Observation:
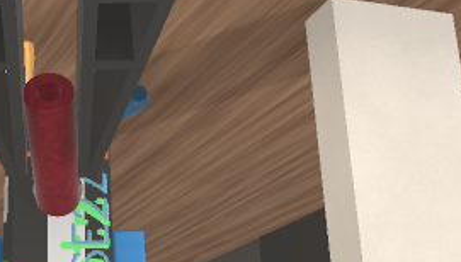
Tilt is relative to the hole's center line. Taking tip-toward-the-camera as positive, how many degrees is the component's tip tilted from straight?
4 degrees

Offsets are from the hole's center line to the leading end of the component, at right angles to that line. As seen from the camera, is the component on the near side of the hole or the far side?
near

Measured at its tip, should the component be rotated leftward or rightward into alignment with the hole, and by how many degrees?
Leftward, 3°
